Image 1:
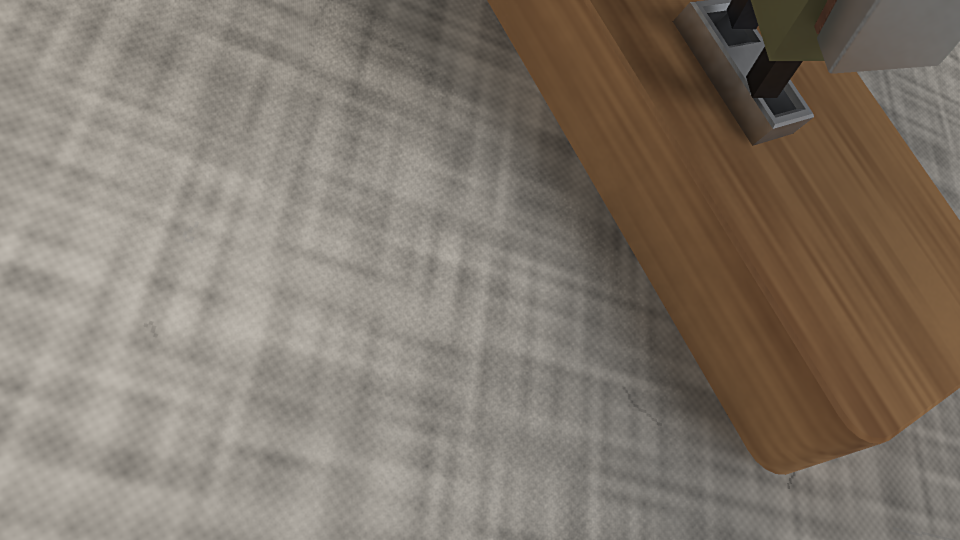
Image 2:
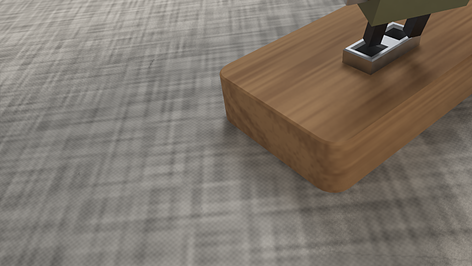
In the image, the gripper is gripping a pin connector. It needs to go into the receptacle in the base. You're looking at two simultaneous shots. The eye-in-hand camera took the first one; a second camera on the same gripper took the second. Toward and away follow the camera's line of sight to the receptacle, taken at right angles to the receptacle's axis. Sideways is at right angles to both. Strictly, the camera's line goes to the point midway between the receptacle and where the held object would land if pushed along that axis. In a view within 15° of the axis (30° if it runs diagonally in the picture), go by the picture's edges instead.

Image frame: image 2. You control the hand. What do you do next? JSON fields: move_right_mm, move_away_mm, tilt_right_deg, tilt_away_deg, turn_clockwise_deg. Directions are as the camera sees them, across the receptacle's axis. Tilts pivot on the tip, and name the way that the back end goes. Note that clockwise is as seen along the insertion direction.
{"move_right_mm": -2.2, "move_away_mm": 1.4, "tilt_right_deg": -10, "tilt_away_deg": 15, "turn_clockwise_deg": -24}
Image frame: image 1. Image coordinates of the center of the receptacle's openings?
(754, 57)
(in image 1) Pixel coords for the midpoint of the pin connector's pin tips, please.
(751, 52)
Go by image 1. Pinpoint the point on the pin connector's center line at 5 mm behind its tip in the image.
(766, 27)
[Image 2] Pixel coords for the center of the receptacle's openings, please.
(383, 39)
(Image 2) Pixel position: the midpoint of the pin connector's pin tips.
(391, 37)
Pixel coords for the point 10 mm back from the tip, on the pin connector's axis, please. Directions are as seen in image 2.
(403, 8)
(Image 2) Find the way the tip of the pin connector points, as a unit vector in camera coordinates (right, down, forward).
[0.03, 0.53, 0.85]
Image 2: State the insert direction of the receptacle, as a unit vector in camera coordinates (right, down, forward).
[0.12, 0.76, 0.64]
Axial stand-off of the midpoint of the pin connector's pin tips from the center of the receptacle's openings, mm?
1.6 mm
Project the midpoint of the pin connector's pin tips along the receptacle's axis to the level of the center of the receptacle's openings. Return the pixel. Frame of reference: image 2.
(390, 42)
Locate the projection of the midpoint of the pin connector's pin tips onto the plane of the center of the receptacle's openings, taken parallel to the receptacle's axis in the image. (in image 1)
(743, 60)
